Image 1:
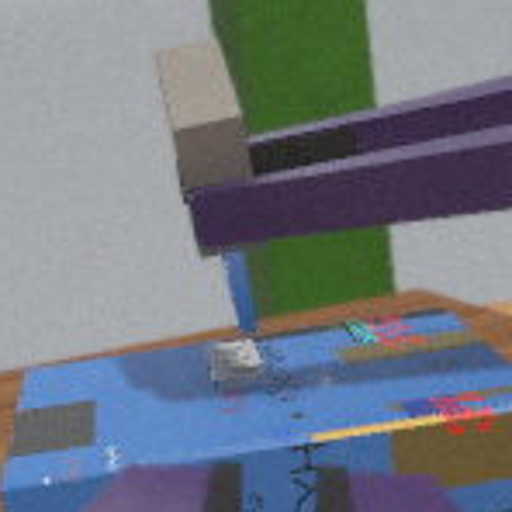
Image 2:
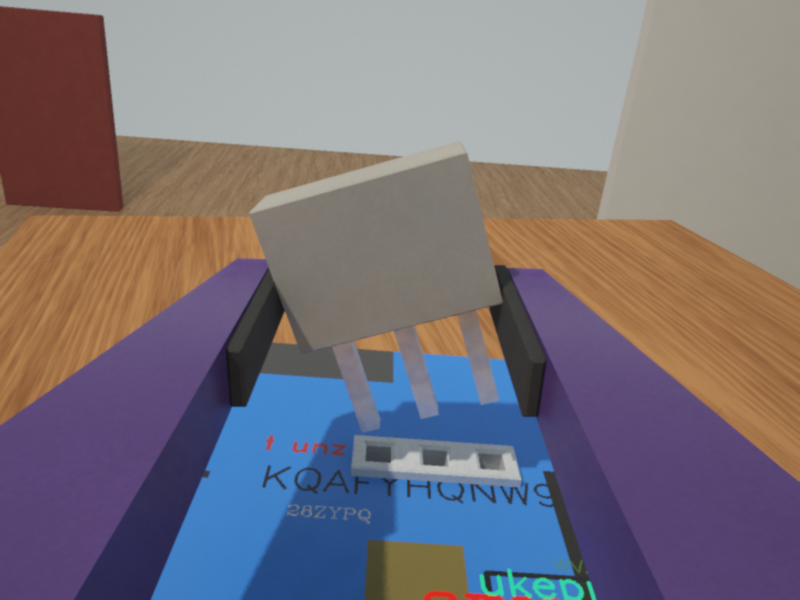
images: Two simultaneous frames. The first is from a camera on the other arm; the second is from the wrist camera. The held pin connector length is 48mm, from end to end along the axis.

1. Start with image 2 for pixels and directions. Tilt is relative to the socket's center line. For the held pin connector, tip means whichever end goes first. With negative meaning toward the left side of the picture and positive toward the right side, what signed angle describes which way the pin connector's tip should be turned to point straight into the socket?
-21°
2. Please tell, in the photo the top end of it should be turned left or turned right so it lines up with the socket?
right
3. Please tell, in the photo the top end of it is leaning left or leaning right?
left
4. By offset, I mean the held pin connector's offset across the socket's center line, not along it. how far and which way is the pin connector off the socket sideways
2 mm left
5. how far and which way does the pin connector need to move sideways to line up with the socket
2 mm right
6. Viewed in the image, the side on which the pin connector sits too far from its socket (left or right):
Left
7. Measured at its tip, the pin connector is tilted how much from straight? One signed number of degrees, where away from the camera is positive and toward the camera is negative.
-2°
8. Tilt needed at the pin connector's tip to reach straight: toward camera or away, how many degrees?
Away, 2°
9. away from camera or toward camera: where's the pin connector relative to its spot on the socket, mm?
toward camera, 3 mm
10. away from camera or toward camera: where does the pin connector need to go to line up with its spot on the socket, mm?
away from camera, 3 mm
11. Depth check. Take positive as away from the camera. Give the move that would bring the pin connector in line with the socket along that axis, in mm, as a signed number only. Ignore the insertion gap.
+3
